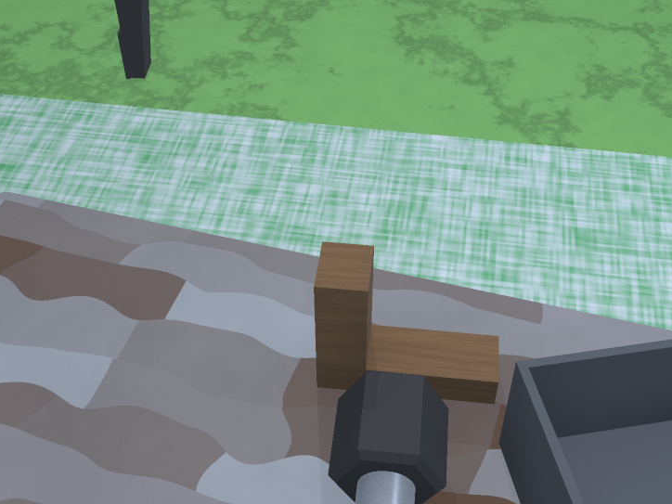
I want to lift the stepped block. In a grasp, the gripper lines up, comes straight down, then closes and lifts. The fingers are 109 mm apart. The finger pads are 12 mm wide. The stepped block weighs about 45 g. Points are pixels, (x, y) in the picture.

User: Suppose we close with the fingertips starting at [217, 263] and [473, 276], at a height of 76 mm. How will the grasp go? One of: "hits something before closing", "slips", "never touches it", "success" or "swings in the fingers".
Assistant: never touches it
